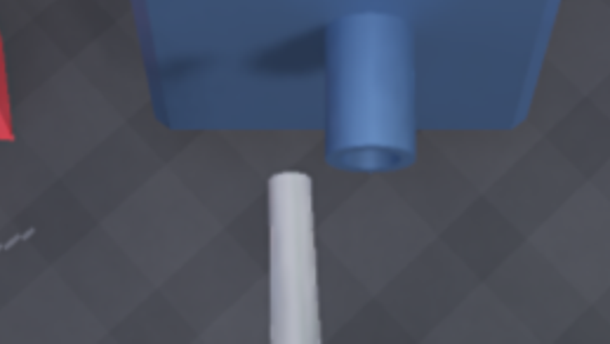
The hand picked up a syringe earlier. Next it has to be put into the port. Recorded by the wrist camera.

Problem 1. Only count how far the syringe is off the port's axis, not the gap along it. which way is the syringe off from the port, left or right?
left
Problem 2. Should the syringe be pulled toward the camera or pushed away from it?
pushed
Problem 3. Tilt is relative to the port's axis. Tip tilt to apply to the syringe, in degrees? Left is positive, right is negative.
-2°
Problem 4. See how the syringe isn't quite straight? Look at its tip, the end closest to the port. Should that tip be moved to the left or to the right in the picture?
Right
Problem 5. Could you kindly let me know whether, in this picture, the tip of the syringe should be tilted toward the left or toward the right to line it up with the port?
The tip should be tilted toward the right.
